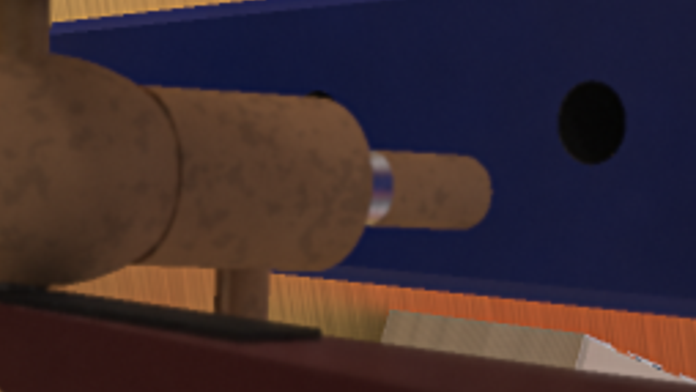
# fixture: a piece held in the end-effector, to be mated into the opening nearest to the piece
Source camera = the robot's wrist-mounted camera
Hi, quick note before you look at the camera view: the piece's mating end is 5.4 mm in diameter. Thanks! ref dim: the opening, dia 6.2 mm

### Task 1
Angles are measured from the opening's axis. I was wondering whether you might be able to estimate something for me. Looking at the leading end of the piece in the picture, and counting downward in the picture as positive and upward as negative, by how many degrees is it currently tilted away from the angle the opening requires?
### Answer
+3°
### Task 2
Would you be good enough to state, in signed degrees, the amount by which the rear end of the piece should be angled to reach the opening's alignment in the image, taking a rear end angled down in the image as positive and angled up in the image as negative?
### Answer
+3°
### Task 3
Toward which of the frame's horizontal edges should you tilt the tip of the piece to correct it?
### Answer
Toward the top edge
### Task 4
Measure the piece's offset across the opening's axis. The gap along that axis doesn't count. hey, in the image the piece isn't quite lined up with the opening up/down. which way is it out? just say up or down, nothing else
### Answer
down
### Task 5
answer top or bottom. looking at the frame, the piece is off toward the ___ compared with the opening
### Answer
bottom
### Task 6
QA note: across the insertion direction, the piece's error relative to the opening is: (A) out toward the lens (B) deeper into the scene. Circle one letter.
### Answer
B
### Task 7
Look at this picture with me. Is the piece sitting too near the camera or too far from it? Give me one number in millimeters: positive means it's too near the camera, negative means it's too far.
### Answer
-1.3 mm
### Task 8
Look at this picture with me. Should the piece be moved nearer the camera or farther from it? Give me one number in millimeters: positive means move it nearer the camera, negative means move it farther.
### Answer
+1.3 mm
